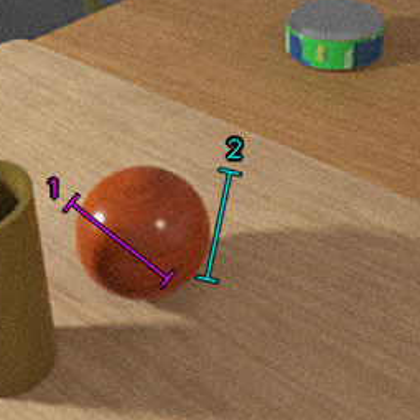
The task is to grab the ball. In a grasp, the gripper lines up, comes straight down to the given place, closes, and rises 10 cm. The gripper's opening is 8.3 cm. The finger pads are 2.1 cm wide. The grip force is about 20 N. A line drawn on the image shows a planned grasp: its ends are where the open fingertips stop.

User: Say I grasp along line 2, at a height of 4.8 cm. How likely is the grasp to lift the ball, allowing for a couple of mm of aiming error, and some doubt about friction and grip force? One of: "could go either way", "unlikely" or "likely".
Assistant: unlikely
